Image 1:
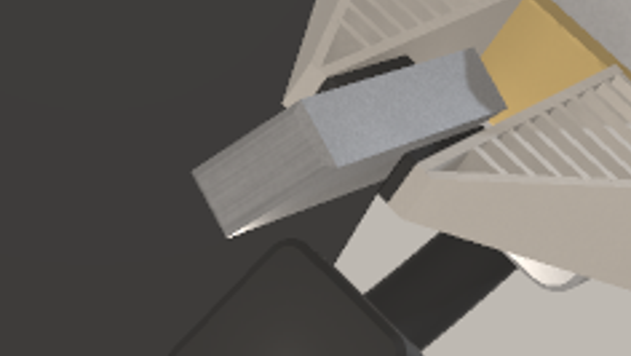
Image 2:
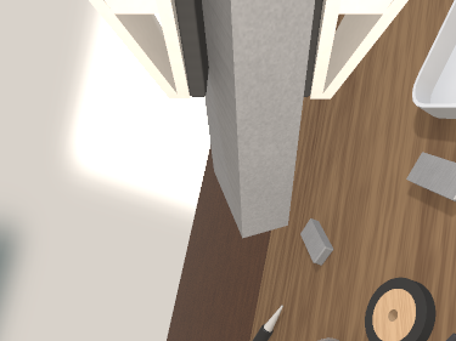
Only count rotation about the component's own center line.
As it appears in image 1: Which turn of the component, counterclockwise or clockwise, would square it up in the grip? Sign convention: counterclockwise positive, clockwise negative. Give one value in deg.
20
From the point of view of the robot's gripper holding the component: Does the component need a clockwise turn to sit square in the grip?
yes
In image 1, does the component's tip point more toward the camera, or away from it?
toward
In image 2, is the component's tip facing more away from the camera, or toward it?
away
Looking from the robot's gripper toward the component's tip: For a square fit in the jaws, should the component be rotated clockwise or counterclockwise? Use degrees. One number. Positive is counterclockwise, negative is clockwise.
-20
